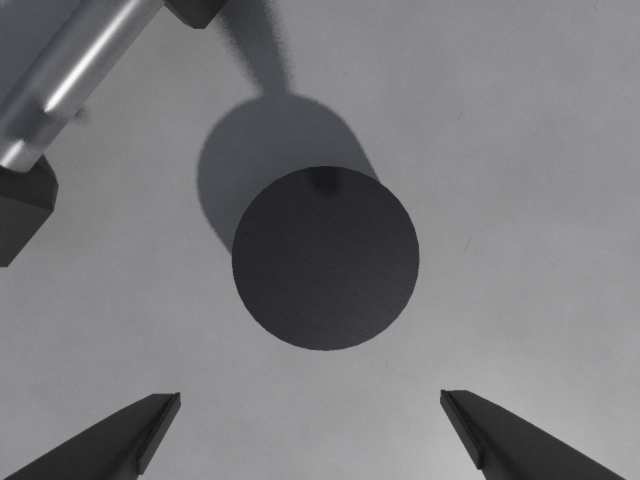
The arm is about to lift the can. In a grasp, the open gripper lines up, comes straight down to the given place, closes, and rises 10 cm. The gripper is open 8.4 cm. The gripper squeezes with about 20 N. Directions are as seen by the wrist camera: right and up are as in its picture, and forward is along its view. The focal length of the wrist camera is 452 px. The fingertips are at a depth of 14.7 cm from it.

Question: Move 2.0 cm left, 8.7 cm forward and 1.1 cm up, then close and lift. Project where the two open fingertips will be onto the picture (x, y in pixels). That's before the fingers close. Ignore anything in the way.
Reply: [194, 317] and [357, 316]

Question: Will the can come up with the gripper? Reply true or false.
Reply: false

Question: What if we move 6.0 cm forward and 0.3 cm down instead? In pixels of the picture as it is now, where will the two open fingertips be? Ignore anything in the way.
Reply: [221, 359] and [405, 358]

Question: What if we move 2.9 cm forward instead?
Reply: [204, 372] and [420, 370]

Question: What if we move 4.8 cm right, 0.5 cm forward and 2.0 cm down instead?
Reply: [329, 452] and [578, 449]

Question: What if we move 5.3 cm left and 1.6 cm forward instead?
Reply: [46, 383] and [281, 380]
